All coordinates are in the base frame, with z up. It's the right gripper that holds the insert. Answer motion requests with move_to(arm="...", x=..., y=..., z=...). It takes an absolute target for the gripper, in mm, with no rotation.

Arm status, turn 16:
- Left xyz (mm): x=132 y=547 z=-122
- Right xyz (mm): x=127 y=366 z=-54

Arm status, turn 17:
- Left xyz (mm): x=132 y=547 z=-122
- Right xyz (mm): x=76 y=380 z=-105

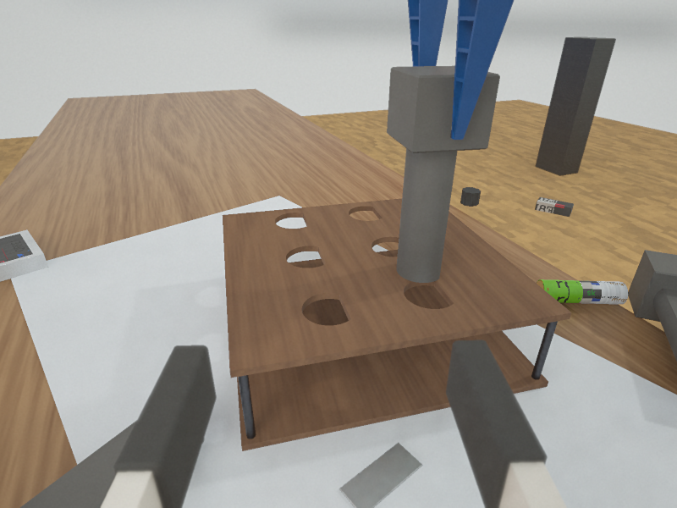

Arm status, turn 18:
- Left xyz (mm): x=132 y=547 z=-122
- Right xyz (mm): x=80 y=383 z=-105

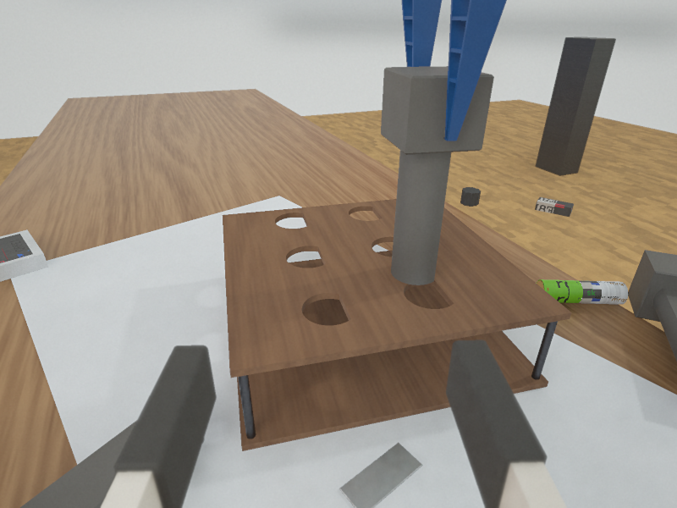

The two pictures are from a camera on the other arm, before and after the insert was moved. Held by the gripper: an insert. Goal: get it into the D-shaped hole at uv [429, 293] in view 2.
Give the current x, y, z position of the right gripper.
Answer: x=80 y=383 z=-105
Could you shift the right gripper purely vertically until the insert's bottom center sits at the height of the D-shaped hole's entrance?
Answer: move_to(arm="right", x=80, y=383, z=-106)
